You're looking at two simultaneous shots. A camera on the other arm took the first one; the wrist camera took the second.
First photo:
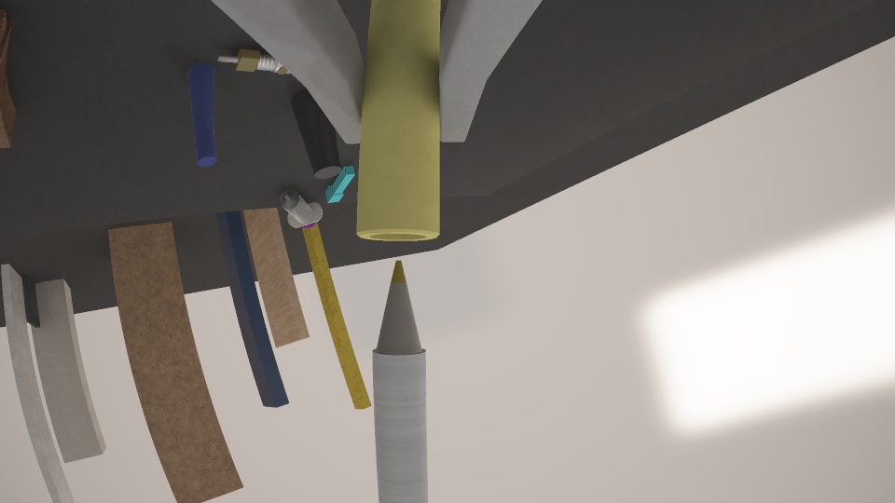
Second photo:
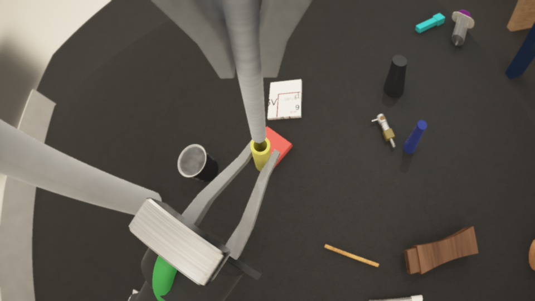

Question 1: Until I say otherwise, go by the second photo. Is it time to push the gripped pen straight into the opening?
Yes. It's lined up and straight, so slide it straight in.
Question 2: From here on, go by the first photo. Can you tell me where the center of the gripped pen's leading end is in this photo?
(398, 260)
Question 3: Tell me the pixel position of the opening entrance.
(398, 237)
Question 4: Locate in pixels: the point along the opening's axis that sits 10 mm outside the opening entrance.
(397, 302)
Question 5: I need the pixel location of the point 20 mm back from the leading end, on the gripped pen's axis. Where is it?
(399, 388)
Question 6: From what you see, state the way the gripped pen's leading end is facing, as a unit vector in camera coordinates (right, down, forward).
[0.00, -1.00, 0.08]
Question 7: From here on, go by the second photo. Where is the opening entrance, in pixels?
(260, 145)
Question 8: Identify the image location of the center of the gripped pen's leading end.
(259, 143)
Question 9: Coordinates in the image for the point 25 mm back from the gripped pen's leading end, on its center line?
(257, 128)
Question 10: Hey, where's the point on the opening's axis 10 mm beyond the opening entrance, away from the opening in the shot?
(259, 140)
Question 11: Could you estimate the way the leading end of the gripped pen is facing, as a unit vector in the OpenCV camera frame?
[0.01, 0.27, 0.96]
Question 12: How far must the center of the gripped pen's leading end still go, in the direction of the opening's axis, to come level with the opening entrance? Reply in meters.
0.0036 m
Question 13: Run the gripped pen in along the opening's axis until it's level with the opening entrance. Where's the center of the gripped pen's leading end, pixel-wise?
(260, 145)
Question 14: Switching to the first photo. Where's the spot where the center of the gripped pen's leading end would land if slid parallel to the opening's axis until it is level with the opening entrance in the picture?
(398, 237)
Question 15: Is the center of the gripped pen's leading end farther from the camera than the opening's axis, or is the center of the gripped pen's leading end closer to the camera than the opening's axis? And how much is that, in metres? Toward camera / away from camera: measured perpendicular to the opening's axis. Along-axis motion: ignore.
0.0000 m
